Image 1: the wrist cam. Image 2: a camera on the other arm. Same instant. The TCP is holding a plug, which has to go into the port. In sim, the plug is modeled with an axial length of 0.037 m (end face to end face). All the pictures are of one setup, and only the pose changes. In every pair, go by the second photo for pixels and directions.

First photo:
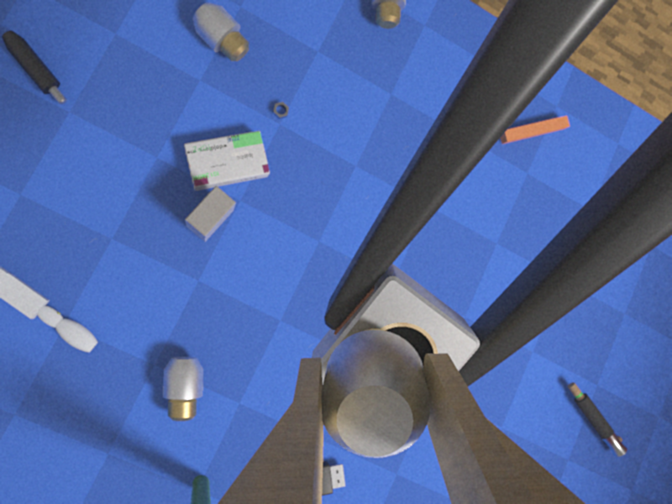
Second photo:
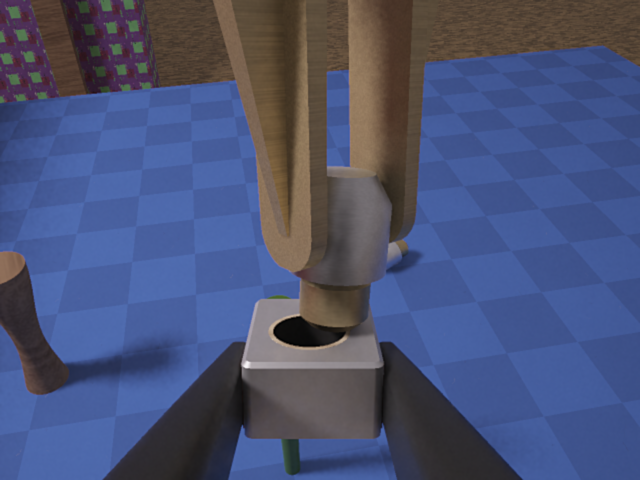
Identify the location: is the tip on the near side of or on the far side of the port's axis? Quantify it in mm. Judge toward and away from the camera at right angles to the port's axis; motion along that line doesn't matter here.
4 mm to the far side
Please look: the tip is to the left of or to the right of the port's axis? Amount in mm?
6 mm right
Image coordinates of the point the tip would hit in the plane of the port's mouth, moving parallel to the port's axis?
x=332, y=323

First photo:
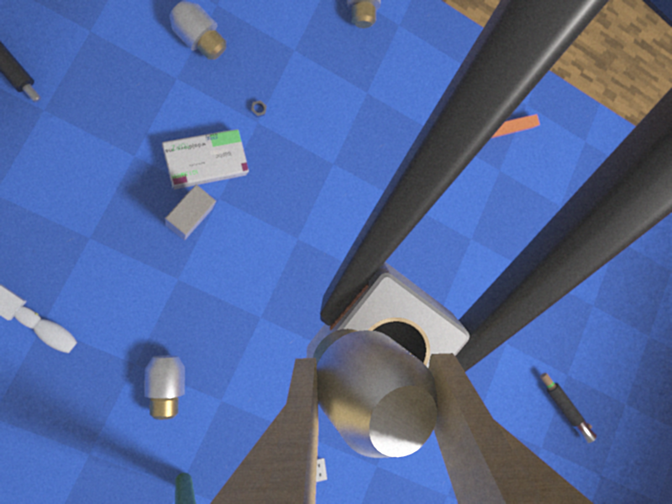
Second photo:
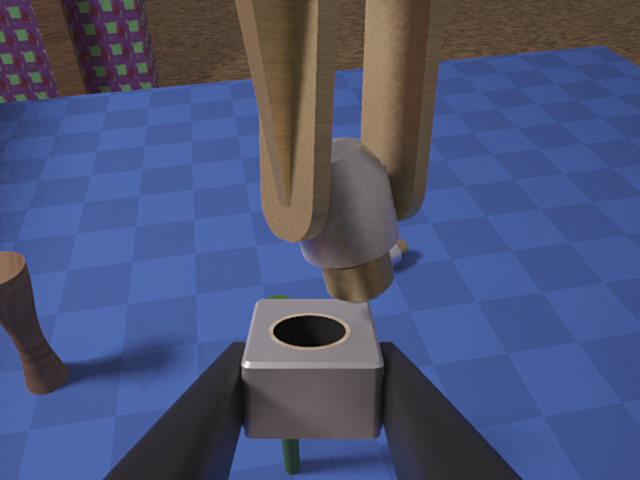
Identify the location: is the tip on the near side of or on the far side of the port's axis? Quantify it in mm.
9 mm to the far side
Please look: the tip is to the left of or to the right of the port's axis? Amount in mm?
13 mm right
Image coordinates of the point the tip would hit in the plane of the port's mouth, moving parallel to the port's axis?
x=361, y=316

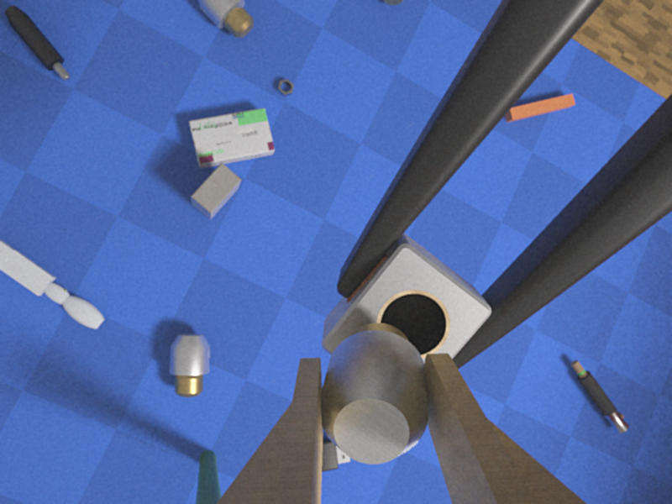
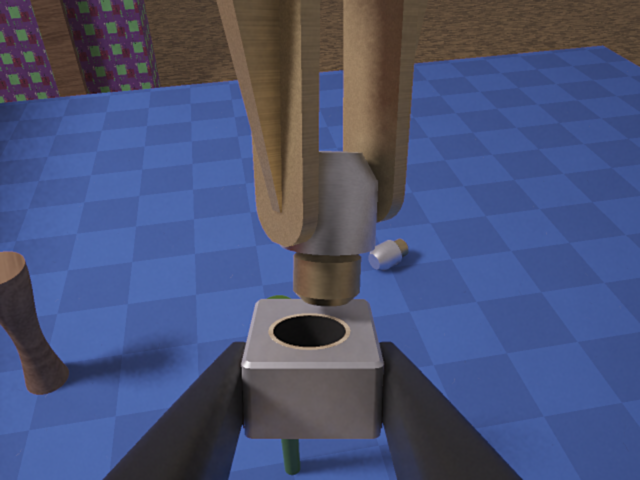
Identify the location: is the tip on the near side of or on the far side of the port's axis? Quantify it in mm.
10 mm to the far side
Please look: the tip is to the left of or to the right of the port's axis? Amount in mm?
4 mm right
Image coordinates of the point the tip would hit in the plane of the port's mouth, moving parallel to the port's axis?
x=326, y=313

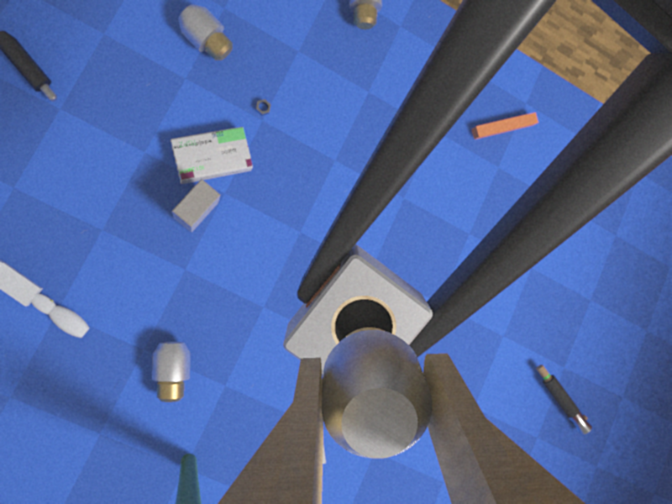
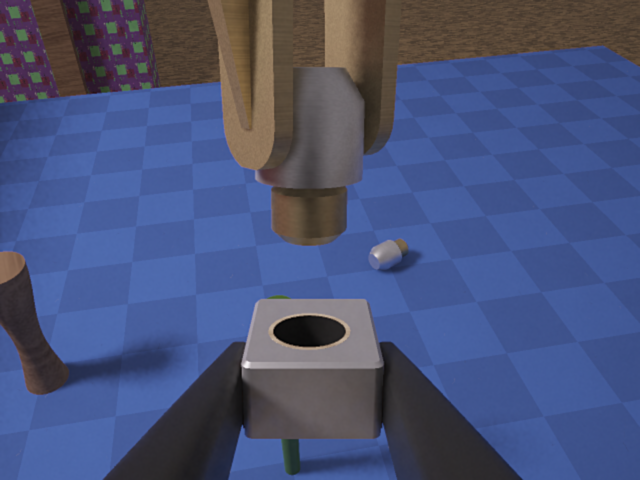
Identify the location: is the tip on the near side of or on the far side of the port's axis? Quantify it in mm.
0 mm
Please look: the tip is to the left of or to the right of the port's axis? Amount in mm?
0 mm
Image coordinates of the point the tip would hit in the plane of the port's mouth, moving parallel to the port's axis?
x=309, y=330

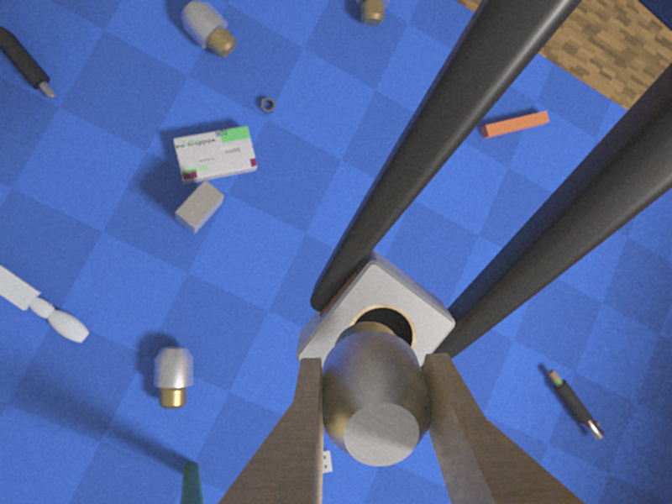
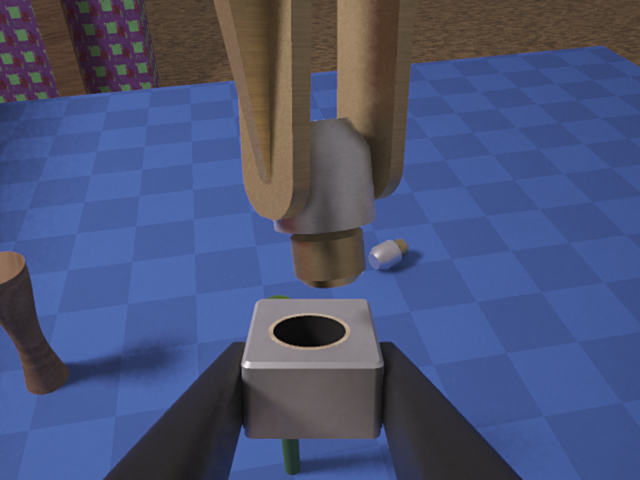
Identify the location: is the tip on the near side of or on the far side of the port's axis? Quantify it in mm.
2 mm to the far side
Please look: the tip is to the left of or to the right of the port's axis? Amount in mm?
5 mm right
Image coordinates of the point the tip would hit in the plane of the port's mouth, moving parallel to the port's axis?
x=330, y=327
